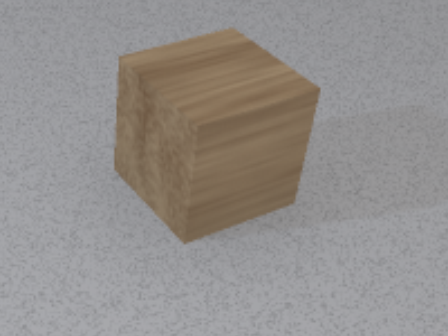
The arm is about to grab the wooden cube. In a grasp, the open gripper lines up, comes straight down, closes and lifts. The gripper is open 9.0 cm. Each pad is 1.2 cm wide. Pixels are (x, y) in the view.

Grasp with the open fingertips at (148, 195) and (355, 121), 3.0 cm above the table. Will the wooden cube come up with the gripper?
Yes
